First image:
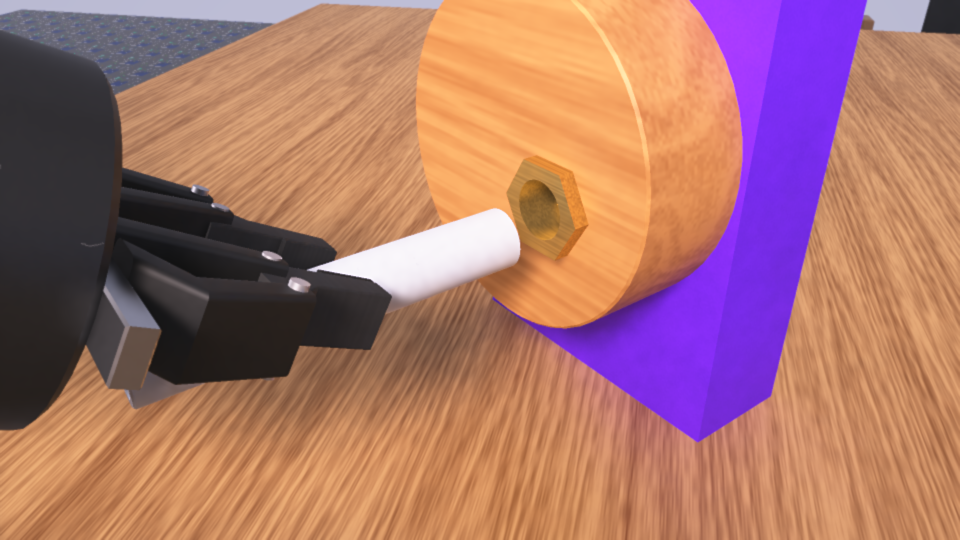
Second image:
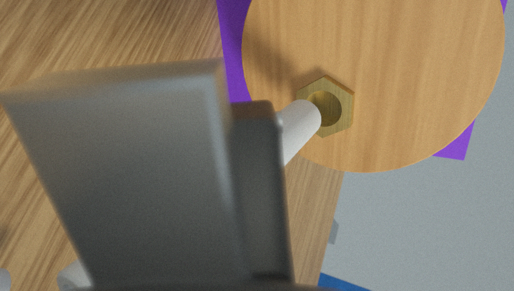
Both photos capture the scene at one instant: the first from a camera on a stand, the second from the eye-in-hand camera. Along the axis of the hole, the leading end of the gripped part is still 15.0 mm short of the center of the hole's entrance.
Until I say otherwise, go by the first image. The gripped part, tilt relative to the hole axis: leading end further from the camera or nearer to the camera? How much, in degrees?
1.7° nearer

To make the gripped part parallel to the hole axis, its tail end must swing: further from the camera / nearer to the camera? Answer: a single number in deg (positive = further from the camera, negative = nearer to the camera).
-1.7

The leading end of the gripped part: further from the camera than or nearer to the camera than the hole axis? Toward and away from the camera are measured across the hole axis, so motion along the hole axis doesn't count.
Further

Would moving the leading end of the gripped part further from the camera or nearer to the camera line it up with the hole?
Nearer
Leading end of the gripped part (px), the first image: (501, 237)
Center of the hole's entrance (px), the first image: (539, 210)
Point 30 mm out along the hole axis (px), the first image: (463, 235)
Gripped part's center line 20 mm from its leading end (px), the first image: (448, 256)
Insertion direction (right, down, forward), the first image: [0.80, -0.30, 0.52]
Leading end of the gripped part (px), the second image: (302, 117)
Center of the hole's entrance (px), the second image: (322, 109)
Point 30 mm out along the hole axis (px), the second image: (302, 131)
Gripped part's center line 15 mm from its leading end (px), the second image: (290, 128)
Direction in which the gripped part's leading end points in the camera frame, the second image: [0.50, -0.41, 0.76]
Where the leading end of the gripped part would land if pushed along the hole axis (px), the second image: (312, 107)
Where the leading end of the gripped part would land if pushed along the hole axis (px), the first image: (537, 225)
